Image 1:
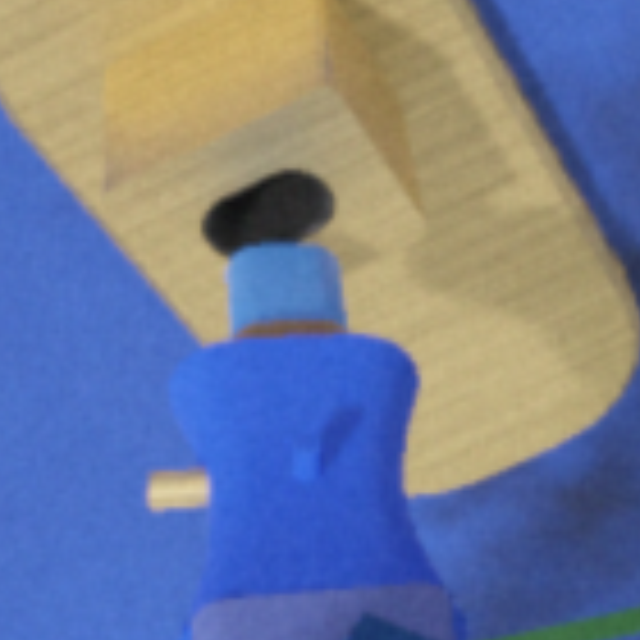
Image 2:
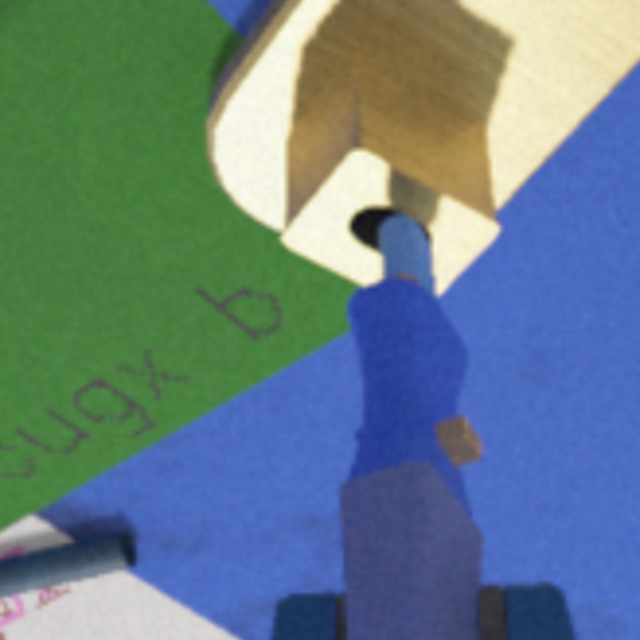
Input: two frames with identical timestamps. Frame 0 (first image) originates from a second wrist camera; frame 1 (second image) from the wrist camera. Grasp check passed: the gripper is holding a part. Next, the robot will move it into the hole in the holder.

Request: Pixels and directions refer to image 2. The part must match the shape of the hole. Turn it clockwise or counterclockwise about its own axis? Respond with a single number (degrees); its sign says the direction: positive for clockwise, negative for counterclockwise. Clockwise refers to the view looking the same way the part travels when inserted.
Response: -29.0
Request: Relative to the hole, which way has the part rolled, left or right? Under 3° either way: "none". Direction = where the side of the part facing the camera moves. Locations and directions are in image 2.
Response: right
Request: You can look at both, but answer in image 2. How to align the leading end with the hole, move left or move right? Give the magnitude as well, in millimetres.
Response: left, 1.4 mm
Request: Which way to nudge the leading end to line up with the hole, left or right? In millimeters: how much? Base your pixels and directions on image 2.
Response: left, 1.4 mm
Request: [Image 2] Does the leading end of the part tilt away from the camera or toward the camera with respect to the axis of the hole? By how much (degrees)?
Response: toward, 0.3°
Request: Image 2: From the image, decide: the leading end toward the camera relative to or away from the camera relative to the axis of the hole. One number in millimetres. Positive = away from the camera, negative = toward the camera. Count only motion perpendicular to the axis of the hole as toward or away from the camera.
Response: -1.3
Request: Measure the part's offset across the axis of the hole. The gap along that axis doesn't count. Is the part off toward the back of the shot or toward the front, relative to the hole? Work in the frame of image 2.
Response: Toward the front
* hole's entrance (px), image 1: (269, 216)
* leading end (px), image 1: (283, 267)
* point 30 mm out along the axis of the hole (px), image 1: (306, 624)
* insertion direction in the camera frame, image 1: [-0.22, -0.67, 0.71]
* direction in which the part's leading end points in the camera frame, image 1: [-0.23, -0.65, 0.72]
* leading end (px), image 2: (407, 242)
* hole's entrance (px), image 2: (390, 234)
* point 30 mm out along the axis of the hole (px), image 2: (401, 520)
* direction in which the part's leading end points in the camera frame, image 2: [-0.03, -0.82, 0.57]
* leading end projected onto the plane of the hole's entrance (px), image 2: (406, 222)
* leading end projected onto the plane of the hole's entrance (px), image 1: (280, 241)
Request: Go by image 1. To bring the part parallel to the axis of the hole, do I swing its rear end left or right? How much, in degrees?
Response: left, 0.3°
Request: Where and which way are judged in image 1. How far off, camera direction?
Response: 1.8 mm too far from the camera.
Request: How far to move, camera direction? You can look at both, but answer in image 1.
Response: 1.8 mm toward the camera.
